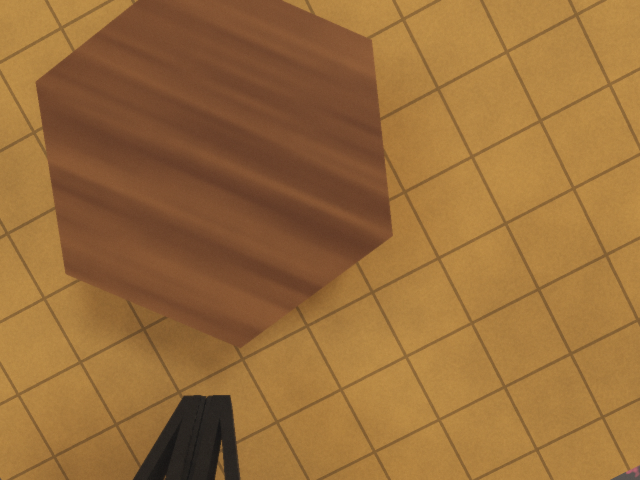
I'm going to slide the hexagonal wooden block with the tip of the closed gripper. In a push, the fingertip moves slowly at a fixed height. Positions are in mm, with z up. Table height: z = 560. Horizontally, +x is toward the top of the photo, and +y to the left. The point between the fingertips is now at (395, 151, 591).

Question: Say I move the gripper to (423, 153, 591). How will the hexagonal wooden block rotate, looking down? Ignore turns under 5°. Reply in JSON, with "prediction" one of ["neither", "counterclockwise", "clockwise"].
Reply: {"prediction": "neither"}

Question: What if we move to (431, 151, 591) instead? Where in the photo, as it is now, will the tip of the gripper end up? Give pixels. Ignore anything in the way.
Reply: (205, 228)
